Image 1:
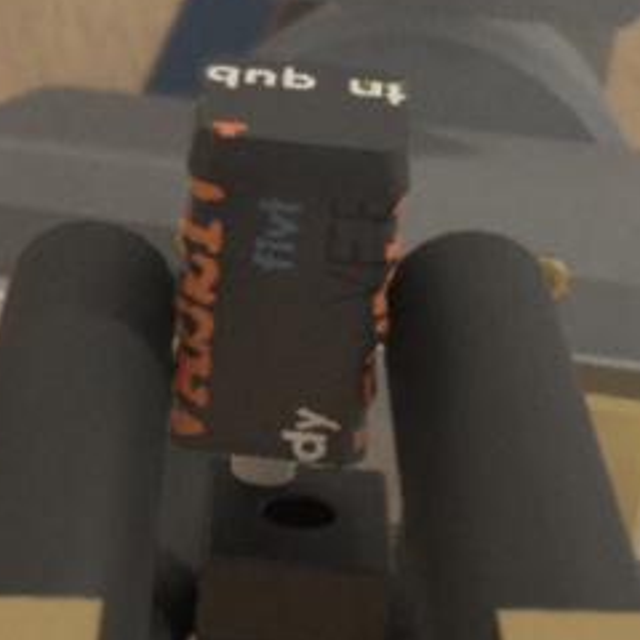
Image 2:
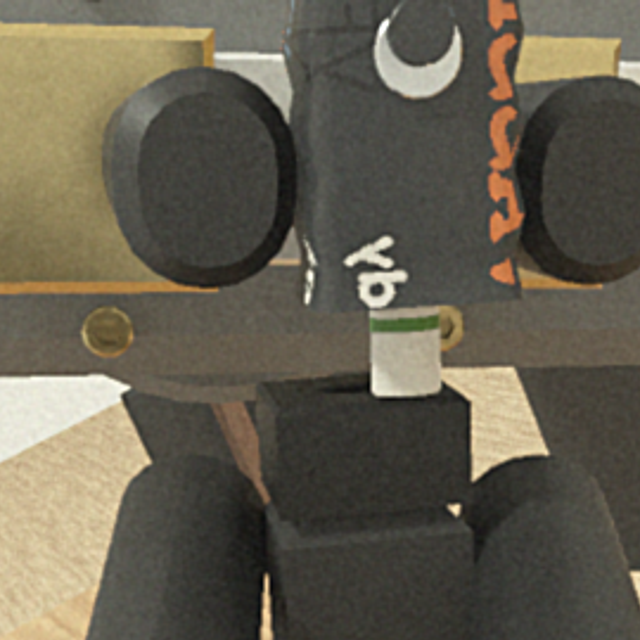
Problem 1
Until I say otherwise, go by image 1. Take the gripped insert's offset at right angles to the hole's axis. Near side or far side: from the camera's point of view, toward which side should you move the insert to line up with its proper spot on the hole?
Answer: Near side
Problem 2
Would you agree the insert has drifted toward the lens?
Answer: No
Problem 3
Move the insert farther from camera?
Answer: No
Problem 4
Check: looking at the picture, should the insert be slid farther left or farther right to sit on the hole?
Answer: Farther right
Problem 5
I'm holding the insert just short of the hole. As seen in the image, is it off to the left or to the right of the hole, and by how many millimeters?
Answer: To the left, 2.7 mm
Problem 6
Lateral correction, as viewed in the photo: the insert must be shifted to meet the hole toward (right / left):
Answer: Right
